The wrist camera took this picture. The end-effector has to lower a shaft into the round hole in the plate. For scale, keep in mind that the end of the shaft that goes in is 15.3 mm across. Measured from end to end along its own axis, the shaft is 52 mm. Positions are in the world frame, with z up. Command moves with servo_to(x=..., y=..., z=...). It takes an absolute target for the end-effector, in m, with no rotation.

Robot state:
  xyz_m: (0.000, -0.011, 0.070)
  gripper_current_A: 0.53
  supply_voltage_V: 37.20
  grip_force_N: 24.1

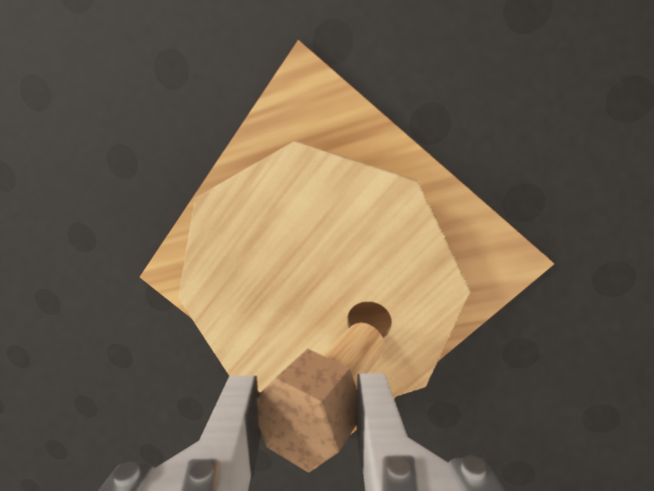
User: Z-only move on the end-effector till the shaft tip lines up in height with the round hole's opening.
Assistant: servo_to(x=0.000, y=-0.011, z=0.068)
